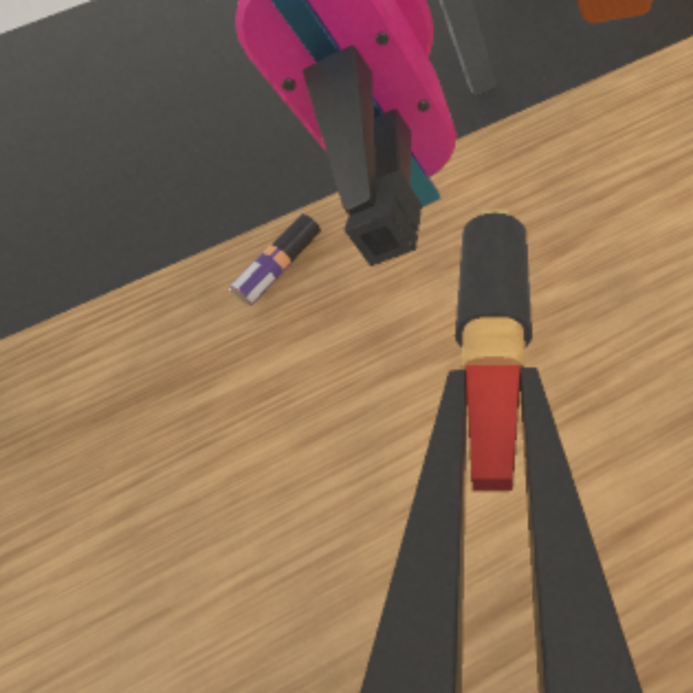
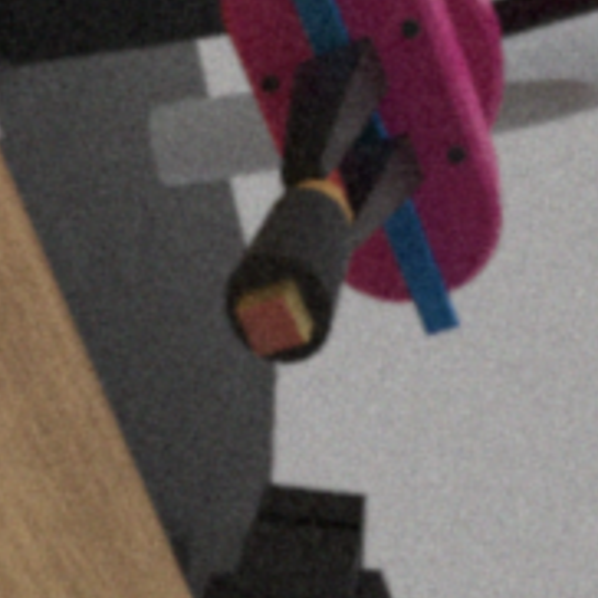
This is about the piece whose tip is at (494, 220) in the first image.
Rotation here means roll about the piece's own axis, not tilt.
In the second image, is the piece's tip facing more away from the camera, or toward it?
toward
